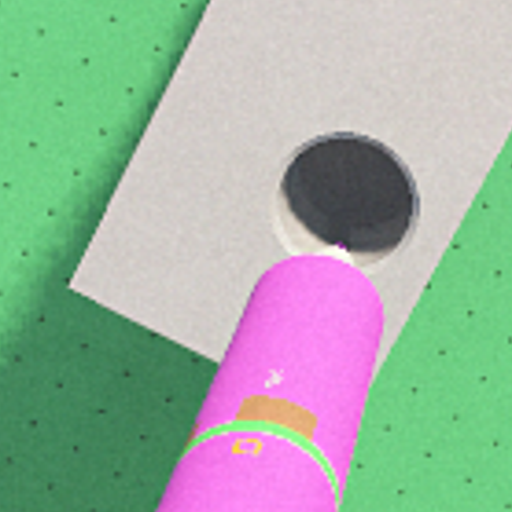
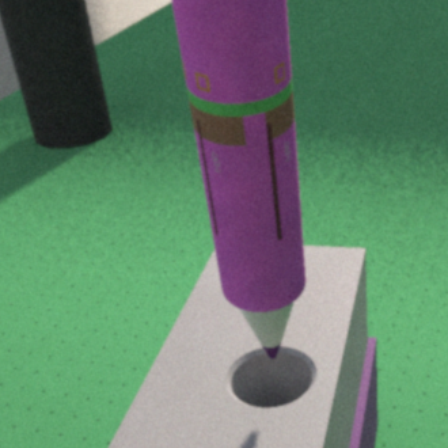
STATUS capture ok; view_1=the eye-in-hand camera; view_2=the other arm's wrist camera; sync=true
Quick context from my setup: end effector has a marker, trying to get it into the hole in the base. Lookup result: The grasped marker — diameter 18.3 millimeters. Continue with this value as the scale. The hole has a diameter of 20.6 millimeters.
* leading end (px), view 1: (339, 248)
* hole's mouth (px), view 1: (344, 205)
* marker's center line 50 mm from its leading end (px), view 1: (285, 406)
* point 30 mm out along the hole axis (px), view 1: (322, 255)
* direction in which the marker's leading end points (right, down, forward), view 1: [0.04, -0.38, 0.93]
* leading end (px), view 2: (272, 355)
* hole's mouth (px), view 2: (271, 375)
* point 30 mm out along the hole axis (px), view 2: (259, 276)
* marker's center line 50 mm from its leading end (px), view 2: (252, 184)
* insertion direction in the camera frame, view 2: [0.03, 0.84, 0.54]
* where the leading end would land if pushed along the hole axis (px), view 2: (276, 386)
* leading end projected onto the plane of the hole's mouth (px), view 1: (345, 232)
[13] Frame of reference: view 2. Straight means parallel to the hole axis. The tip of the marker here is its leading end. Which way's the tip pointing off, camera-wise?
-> Away from the camera.
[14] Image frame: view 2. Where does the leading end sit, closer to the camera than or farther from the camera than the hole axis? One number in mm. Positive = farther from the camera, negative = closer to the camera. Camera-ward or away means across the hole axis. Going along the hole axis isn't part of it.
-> -4
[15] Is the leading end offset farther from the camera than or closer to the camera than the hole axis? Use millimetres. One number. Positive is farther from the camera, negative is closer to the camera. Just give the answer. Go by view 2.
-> -4
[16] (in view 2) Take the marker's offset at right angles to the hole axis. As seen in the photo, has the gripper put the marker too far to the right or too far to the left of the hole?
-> It has put it too far to the right.
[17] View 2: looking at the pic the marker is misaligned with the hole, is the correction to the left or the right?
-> to the left
